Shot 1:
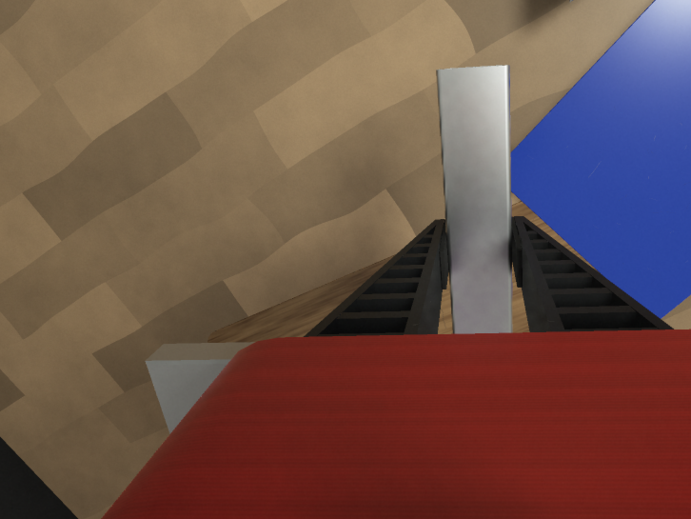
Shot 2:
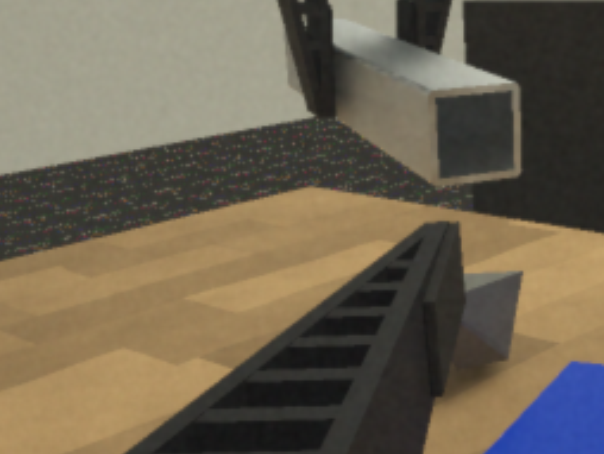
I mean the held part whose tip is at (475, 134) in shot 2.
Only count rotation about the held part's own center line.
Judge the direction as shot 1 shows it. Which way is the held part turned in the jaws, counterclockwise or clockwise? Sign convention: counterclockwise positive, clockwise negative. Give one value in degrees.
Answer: -2.0

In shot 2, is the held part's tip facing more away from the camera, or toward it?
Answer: Toward

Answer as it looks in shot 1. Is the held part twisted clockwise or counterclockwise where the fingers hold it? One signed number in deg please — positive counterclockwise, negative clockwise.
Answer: -2.0
